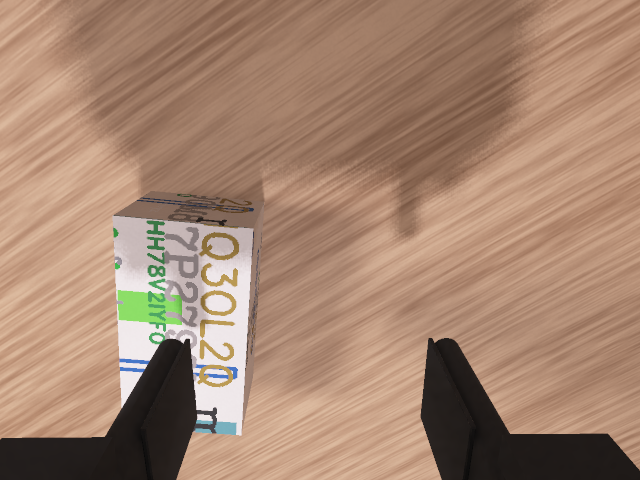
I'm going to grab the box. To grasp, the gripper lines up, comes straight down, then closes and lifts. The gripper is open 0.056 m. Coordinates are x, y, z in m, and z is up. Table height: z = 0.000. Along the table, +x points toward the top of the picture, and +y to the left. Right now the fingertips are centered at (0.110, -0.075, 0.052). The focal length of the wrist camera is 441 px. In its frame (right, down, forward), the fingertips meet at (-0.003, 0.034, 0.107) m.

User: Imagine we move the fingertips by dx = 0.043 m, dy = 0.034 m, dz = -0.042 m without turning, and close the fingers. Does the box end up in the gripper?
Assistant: No.

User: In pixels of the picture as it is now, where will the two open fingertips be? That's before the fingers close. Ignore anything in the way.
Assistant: (102, 170) and (289, 172)

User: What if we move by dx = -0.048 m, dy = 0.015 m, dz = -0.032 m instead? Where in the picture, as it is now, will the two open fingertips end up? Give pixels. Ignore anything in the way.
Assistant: (185, 440) and (347, 439)

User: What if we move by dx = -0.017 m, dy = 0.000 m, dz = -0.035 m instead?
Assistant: (225, 356) and (394, 356)

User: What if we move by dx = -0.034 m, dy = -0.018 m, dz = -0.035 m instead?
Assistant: (280, 398) and (443, 397)
